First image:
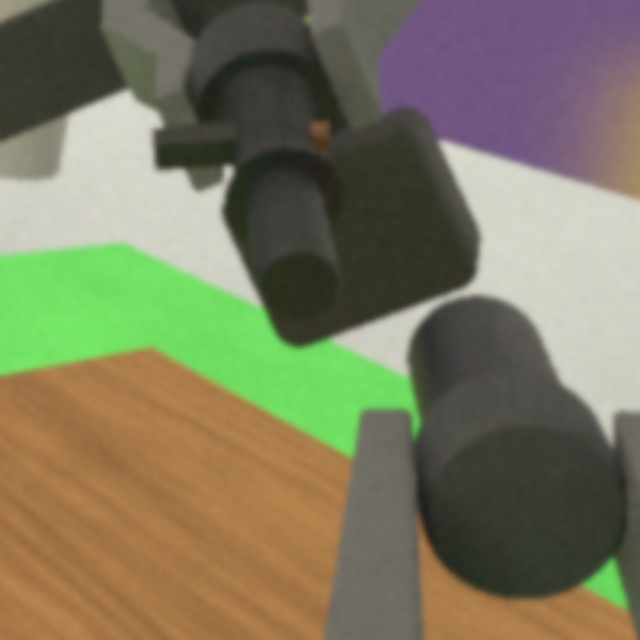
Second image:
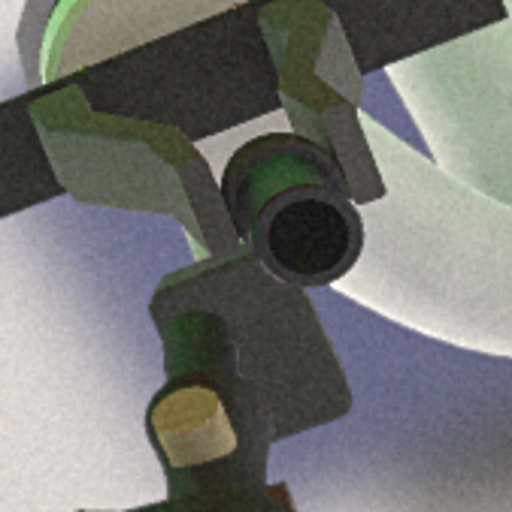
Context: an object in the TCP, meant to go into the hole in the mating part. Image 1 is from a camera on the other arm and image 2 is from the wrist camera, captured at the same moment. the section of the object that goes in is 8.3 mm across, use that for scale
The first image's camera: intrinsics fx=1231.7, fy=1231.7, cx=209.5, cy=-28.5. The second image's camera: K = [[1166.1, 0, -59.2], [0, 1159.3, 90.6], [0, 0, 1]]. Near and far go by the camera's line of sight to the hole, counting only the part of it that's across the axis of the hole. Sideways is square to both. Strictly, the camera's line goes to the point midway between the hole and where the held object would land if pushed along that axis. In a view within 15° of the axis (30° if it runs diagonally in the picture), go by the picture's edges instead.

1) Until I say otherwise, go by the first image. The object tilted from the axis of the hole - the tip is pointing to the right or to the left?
right
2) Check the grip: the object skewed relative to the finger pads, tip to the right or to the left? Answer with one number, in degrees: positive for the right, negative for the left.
1
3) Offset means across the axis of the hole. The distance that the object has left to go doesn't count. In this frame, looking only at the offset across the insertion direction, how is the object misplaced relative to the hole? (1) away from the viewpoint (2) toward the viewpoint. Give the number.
2
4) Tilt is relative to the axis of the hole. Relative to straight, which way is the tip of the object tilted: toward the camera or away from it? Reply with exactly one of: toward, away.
away
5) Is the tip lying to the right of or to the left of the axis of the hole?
left
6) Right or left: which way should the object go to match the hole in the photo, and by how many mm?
Right, 15.2 mm
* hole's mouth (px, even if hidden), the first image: [474, 356]
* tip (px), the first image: [299, 285]
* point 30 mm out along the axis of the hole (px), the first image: [434, 232]
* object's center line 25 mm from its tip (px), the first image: [275, 158]
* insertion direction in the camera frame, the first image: [-0.05, 0.18, -0.98]
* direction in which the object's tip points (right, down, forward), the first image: [0.04, 0.36, -0.93]
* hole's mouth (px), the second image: [308, 237]
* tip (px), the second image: [198, 339]
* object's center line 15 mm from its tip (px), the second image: [208, 419]
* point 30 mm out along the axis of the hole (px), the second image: [364, 330]
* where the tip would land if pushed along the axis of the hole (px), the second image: [195, 324]
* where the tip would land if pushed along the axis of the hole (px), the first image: [300, 308]
